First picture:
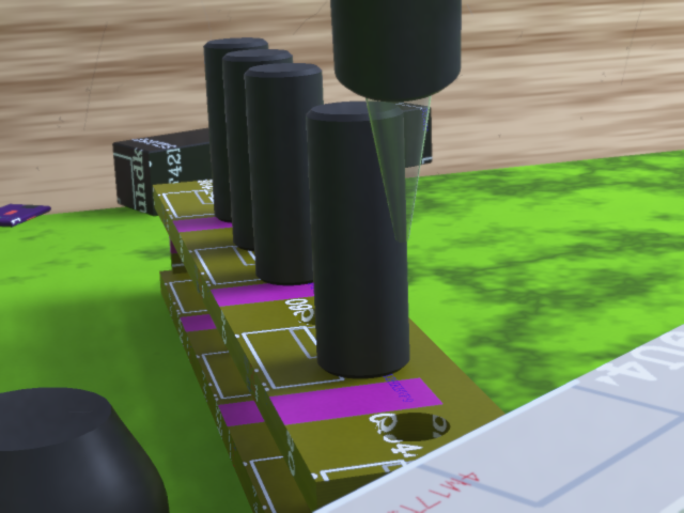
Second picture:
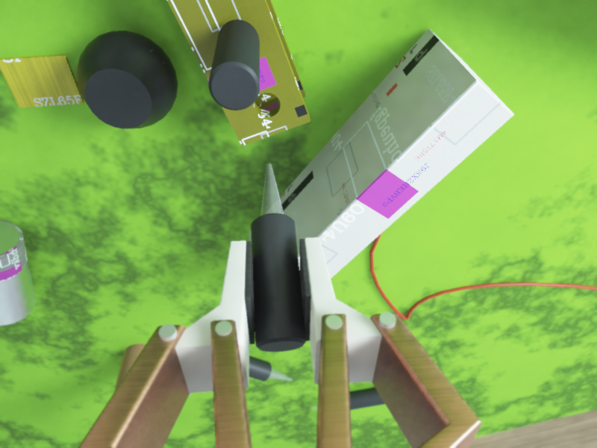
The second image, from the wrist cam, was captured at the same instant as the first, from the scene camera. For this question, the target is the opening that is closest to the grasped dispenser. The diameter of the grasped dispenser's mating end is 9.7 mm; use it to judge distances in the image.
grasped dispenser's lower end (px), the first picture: [402, 238]
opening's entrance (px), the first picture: [413, 426]
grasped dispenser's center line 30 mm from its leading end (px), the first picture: [397, 51]
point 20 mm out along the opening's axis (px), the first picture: [409, 305]
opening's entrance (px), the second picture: [267, 105]
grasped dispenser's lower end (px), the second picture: [268, 164]
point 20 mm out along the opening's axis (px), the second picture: [268, 126]
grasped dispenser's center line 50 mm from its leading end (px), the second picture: [276, 281]
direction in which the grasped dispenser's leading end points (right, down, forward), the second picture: [-0.09, -0.88, 0.47]
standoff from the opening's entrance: 33 mm
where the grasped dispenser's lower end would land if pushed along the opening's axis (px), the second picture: [267, 125]
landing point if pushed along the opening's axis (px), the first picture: [407, 452]

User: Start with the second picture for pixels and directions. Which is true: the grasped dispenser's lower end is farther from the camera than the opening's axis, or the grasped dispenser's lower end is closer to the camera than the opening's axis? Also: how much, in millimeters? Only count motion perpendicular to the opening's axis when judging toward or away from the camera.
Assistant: farther, 10 mm

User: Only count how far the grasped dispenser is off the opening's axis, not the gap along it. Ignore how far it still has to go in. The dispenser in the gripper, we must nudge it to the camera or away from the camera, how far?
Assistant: To the camera, 10 mm.

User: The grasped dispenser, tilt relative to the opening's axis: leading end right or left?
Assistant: left

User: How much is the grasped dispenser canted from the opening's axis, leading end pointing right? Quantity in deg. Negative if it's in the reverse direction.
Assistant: -1.5

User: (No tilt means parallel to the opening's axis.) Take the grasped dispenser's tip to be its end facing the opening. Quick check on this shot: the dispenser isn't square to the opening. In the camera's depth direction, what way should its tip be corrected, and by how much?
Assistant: Away from the camera, 21.3°

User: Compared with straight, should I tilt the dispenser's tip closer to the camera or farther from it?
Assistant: Farther from the camera.
